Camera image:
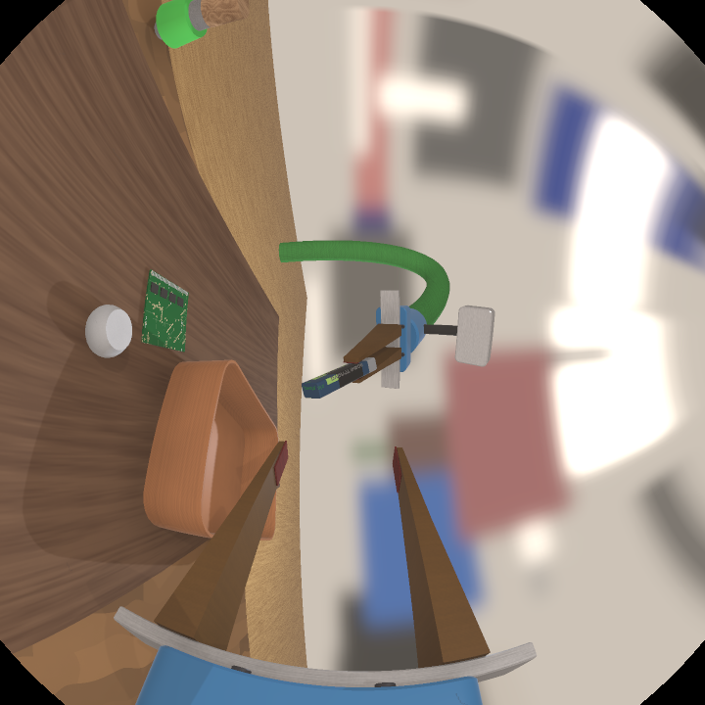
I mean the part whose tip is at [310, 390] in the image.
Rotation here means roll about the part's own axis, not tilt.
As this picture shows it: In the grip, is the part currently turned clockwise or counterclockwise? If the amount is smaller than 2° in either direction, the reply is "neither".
counterclockwise
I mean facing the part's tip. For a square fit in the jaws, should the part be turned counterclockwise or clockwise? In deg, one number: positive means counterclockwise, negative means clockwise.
-12
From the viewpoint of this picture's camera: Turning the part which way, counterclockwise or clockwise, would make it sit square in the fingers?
clockwise
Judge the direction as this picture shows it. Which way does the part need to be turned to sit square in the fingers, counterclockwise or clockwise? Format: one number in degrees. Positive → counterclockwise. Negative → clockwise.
-12
